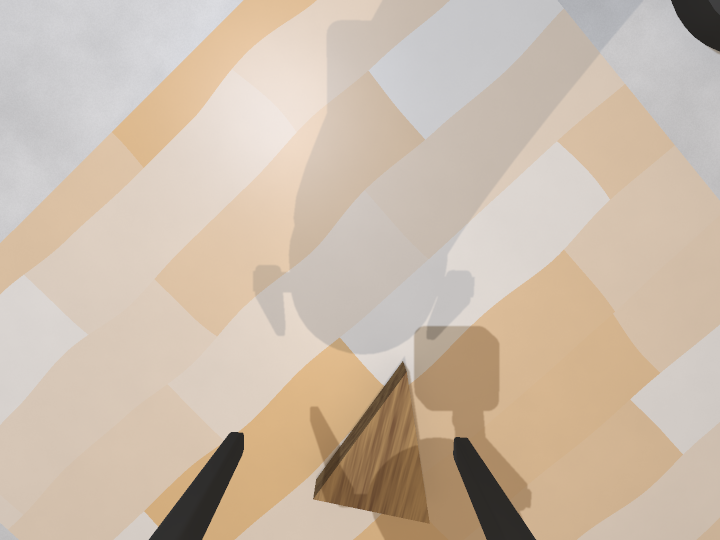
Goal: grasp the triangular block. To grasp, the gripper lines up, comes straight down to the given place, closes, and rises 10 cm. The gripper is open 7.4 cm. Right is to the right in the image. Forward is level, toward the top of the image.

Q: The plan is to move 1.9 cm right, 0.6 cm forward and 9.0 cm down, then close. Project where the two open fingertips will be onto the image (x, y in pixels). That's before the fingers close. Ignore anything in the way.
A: [320, 349] and [451, 353]

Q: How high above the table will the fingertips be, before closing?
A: 0.7 cm

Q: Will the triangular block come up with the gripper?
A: No

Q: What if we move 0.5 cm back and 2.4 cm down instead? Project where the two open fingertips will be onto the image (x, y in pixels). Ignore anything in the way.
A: [259, 423] and [439, 427]

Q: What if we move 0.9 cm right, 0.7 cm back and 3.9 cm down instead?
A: [286, 412] and [452, 416]

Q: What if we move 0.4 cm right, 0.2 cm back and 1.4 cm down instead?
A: [264, 428] and [455, 433]

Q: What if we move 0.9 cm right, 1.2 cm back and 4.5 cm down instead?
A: [290, 416] and [450, 420]

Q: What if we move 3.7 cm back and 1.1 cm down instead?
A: [253, 518] and [444, 522]

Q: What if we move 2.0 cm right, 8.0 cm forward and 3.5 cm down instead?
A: [309, 215] and [486, 220]

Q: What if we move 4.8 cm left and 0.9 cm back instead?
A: [109, 466] and [319, 471]
